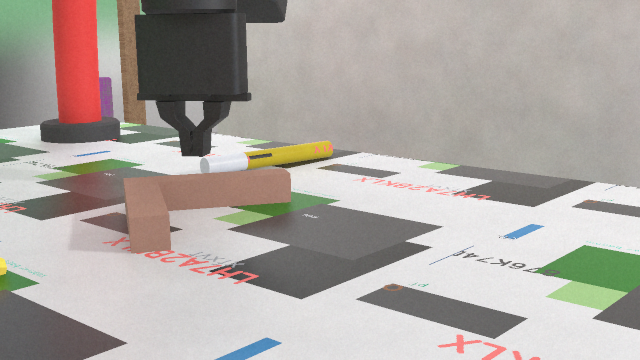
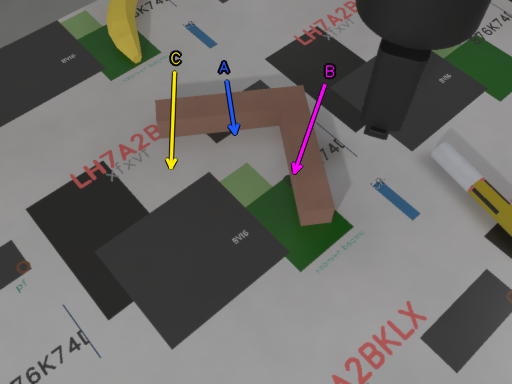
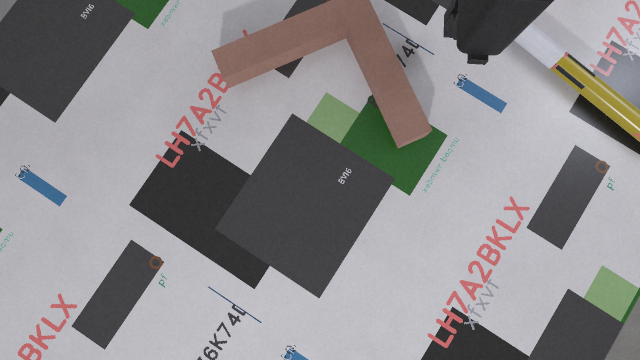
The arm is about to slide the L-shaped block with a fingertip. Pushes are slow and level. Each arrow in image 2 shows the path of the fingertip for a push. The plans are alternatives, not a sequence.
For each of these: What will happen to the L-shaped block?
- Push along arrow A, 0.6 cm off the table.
It slides, and turns counterclockwise by about 15° (seen from above).
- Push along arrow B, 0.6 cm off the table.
It slides, and turns clockwise by about 15° (seen from above).
